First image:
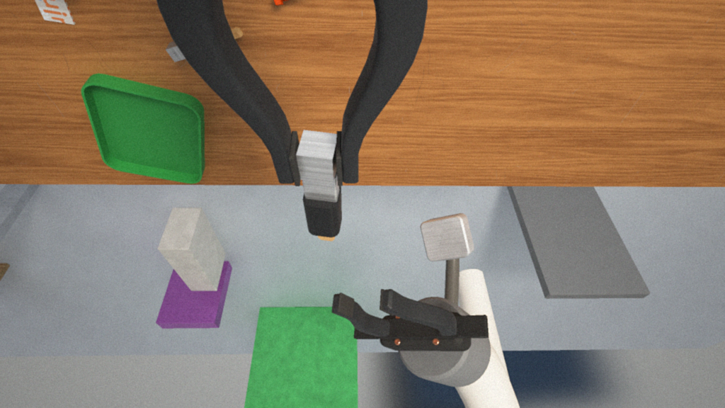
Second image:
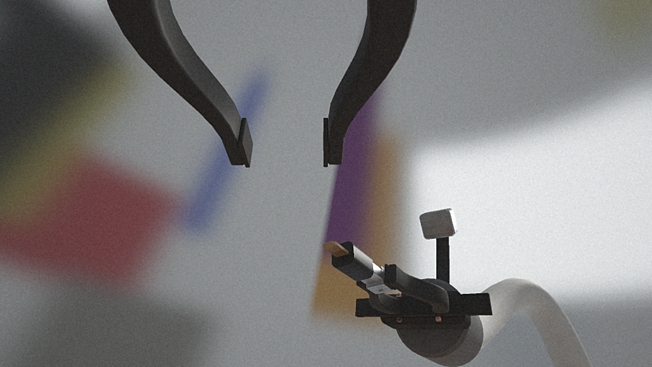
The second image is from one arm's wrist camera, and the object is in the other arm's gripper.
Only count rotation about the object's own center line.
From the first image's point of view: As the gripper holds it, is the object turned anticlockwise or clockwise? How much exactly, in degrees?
Clockwise, 8 deg
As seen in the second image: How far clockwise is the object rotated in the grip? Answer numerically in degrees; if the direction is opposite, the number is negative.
-8
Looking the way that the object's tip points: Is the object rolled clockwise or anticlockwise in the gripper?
Clockwise
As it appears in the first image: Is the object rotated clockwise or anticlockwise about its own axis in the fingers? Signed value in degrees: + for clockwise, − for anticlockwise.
8
